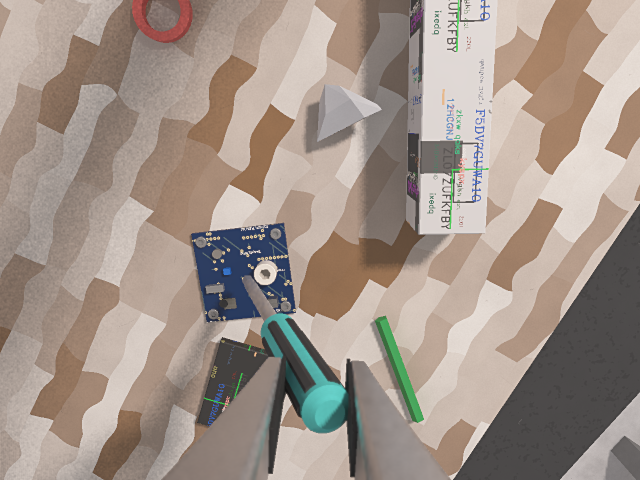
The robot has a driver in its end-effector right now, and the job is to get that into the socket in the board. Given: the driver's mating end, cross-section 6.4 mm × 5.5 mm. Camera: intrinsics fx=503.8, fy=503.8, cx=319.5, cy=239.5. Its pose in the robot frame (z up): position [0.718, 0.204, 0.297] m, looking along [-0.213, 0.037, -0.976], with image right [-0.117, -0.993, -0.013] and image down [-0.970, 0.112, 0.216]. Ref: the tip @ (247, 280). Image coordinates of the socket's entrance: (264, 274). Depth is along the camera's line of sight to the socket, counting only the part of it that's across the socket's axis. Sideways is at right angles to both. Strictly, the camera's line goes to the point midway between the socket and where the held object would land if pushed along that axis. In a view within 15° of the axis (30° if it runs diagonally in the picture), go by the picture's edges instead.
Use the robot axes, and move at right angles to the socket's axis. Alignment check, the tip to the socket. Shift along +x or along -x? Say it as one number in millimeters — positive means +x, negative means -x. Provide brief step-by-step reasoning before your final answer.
Move right ≈ 7.7 mm, along [-0.54, -0.84, 0.00]
Move farther from the camera ≈ -1.5 mm, along [-0.84, 0.54, 0.00]
x: 7.7 × -0.54 + -1.5 × -0.84 = -2.9 mm
Answer: -2.9
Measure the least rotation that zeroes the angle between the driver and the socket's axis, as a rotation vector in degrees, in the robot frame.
[-18, 0, 0]
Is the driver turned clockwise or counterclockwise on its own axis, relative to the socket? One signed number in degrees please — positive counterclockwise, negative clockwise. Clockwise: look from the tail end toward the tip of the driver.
-9
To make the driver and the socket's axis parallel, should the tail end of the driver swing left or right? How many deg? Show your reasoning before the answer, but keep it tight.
Tip at (247, 280)
50 mm back along its center line: (263, 307)
If it were straight, that would be at (230, 312)
The difference has a component of 27.9 px right
At about 2.18 px/mm, that's 27.9 / 2.18 = 12.8 mm
Its tail end leans asin(12.8 / 50) = 15° that way, so its tip points left
Answer: Left, 15°
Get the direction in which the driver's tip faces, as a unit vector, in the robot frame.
[0.00, 0.30, -0.95]
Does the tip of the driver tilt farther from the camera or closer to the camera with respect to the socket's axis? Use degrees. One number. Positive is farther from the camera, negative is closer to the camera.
10
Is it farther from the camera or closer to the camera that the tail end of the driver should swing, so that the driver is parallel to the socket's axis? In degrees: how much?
Farther, 10°
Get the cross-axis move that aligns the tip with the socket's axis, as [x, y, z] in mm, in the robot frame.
[-2.8, -7.3, 0.0]
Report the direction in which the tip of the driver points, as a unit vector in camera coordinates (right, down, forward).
[-0.29, -0.17, 0.94]
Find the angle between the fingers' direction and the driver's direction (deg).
18°
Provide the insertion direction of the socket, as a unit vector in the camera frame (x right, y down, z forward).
[0.01, -0.22, 0.98]
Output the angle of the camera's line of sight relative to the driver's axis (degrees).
17°
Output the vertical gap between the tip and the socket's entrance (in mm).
17.5 mm
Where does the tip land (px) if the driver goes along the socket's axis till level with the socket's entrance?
(251, 271)
